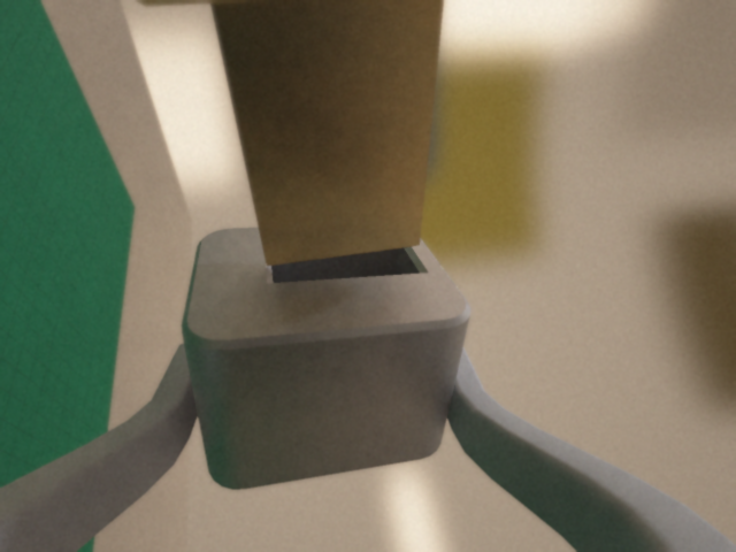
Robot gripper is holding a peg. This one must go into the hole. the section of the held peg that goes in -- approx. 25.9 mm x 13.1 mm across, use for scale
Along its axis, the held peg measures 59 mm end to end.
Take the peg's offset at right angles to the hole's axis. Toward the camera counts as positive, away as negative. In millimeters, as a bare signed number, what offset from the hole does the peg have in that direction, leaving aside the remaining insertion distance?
2.1

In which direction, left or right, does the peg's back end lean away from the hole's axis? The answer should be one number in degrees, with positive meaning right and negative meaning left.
-4

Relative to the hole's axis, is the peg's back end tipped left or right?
Left

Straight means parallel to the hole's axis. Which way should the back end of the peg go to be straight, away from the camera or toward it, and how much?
Away from the camera, 12 degrees.

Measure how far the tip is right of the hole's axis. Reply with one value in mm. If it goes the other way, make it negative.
-0.8

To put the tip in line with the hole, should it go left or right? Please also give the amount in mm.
Right, 0.8 mm

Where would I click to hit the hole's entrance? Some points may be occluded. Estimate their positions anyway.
(343, 256)

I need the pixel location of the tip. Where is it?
(339, 237)

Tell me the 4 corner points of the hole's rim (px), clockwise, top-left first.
(269, 242), (399, 236), (421, 270), (272, 280)

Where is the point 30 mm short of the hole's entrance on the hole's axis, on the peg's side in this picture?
(350, 85)

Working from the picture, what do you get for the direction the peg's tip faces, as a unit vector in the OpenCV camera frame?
[0.00, 0.73, 0.68]

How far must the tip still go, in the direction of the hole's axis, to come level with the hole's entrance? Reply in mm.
5.0 mm

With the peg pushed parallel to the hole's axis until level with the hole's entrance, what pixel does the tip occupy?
(338, 261)

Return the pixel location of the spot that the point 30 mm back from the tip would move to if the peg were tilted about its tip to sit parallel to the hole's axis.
(345, 49)
